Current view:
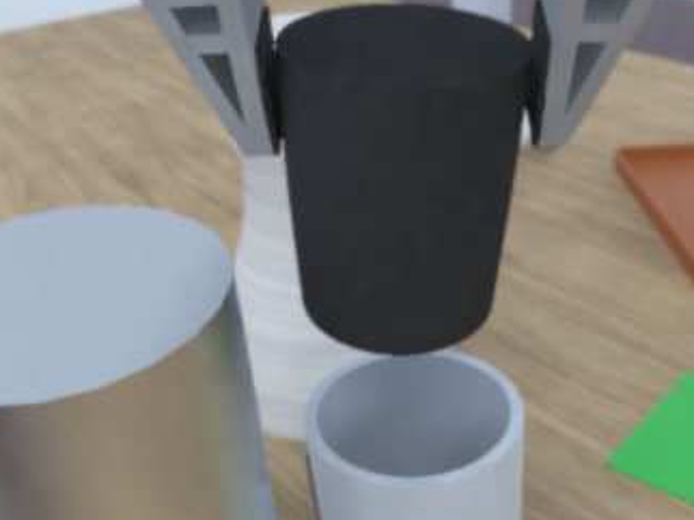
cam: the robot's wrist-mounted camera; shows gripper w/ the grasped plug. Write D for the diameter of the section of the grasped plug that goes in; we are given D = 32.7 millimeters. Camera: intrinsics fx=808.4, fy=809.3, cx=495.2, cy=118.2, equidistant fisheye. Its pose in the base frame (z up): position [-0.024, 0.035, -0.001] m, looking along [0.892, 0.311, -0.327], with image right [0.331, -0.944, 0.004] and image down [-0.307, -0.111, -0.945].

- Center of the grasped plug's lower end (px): [397, 293]
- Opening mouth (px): [413, 410]
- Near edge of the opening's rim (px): [418, 477]
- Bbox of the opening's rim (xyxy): [317, 354, 510, 477]
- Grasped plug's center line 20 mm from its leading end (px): [399, 181]
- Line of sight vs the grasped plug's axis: 53°
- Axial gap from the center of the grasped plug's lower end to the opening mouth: 24.1 mm
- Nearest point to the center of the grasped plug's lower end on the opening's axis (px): [406, 292]
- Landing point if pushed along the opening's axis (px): [405, 411]
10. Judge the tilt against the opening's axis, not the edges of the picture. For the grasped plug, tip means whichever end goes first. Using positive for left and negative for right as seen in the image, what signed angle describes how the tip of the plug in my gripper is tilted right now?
4°
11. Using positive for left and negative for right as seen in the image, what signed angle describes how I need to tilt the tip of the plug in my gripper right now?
-4°
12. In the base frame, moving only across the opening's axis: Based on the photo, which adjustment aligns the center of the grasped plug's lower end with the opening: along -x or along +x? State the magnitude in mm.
0.6 mm +x
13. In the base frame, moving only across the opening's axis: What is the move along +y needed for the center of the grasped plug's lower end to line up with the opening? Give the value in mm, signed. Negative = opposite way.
-1.2
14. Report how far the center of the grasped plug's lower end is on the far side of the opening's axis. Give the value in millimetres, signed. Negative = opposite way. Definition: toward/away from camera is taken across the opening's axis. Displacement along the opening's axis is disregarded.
0.0
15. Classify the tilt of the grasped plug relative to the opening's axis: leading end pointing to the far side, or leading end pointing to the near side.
Far side
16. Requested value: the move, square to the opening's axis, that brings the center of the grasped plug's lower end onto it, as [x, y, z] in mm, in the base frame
[0.6, -1.2, 0.0]
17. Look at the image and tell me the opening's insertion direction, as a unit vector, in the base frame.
[0.00, 0.00, -1.00]
